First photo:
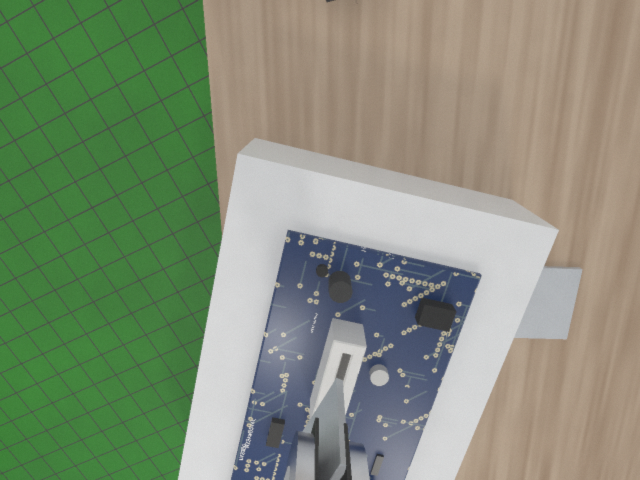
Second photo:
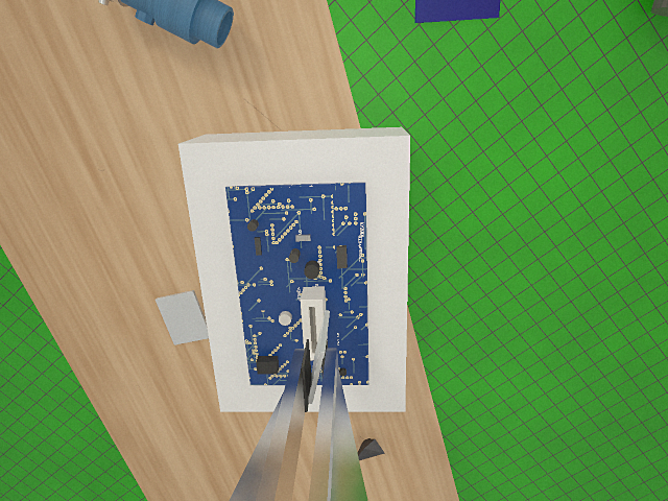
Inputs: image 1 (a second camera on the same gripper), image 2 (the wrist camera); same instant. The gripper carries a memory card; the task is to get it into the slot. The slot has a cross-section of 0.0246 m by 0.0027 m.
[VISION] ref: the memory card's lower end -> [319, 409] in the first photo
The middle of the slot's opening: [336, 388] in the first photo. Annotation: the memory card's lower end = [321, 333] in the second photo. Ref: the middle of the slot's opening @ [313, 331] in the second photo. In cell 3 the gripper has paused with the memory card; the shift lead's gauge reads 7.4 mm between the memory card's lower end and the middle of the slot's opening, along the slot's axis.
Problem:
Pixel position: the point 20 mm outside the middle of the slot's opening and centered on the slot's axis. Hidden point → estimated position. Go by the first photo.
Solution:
[339, 435]
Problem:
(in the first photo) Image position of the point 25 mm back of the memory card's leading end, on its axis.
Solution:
[319, 478]
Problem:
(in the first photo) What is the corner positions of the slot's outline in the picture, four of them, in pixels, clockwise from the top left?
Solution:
[342, 353], [351, 355], [331, 421], [323, 420]
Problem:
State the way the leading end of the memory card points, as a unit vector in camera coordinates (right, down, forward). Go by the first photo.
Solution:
[0.00, -0.32, 0.95]
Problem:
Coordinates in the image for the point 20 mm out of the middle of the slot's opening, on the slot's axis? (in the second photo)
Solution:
[309, 356]
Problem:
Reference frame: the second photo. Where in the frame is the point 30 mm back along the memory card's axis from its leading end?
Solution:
[316, 375]
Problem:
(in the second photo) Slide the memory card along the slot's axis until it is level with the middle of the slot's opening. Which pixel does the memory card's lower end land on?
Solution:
[323, 325]
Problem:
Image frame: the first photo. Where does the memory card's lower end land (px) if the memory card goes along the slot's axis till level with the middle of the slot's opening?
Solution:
[320, 393]
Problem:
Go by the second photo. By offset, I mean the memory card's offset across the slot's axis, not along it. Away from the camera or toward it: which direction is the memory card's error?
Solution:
Toward the camera.
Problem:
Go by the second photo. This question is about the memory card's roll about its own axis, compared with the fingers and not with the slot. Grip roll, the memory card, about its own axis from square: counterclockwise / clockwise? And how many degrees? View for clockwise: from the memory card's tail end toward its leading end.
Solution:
clockwise, 14.4°
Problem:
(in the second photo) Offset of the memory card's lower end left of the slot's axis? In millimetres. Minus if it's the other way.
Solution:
-4.0
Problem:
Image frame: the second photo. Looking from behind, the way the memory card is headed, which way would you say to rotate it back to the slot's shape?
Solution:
Counterclockwise.
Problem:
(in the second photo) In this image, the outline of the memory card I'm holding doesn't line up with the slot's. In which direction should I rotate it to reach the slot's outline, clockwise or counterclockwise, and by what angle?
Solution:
Counterclockwise, 14.4°.
